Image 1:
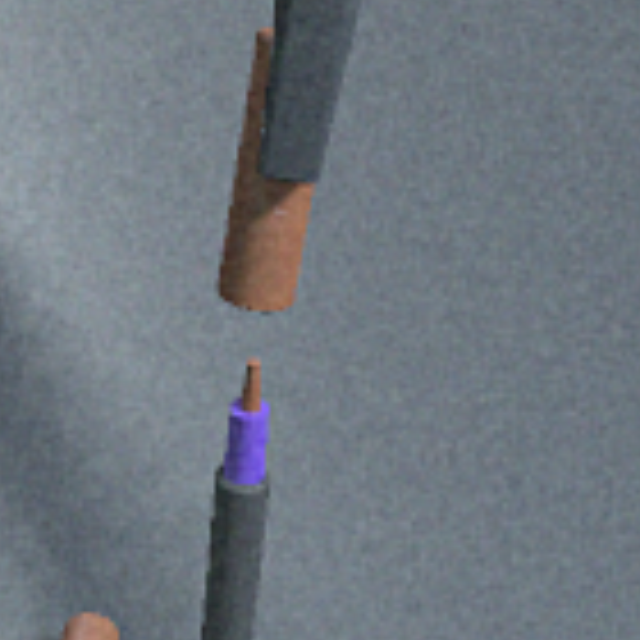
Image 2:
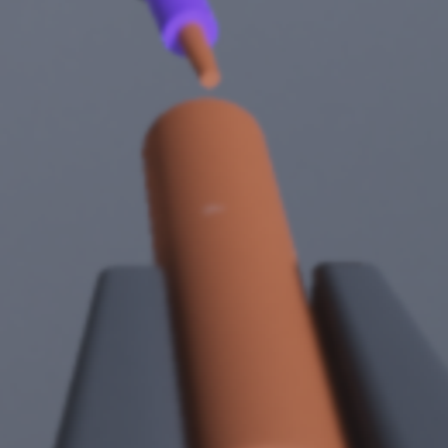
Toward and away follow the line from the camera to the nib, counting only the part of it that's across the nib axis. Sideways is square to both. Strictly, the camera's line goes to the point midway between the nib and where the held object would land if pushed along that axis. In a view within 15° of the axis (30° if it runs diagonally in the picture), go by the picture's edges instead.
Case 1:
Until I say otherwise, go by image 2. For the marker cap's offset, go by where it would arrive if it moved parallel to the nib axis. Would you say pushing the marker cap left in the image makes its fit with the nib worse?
Yes

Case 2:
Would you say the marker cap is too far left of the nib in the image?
Yes

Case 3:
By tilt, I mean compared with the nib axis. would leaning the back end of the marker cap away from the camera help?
yes

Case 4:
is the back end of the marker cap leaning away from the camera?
no

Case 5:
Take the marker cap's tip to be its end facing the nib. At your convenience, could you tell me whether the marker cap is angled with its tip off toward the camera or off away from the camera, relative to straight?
Away

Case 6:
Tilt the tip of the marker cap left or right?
Left
